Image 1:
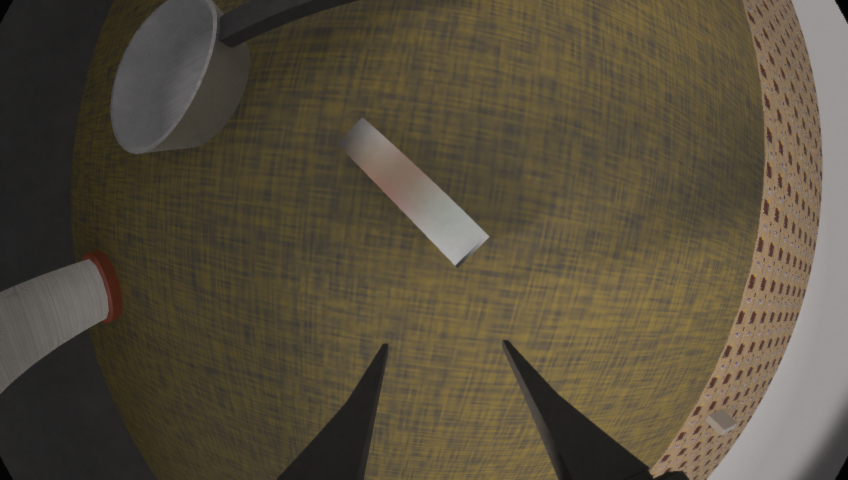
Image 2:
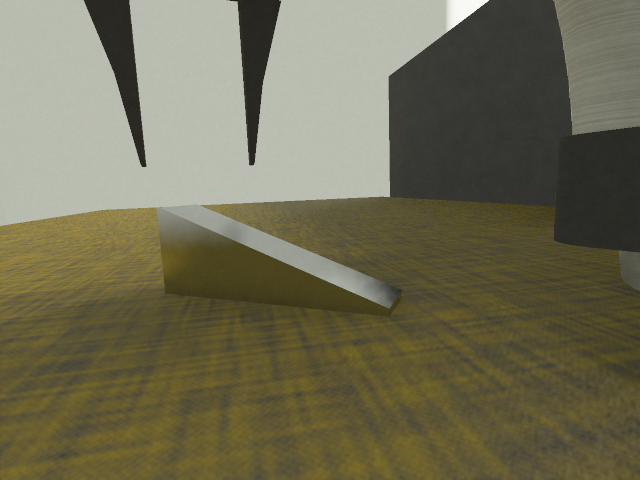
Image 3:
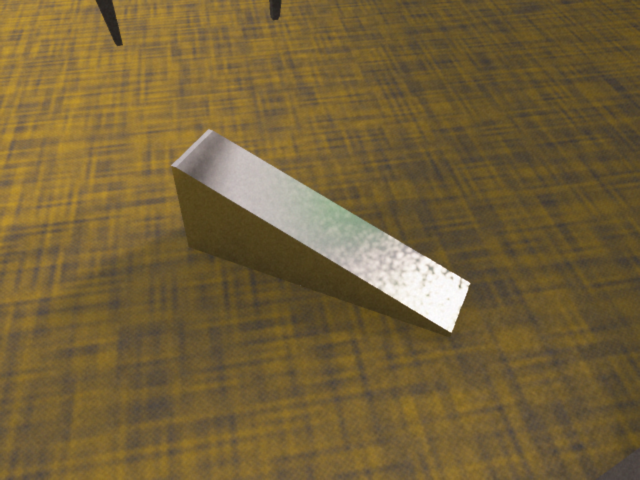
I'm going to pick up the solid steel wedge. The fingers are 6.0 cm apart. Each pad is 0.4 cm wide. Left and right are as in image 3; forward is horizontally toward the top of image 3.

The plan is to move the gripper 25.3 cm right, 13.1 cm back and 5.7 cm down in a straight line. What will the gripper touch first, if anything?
The pan
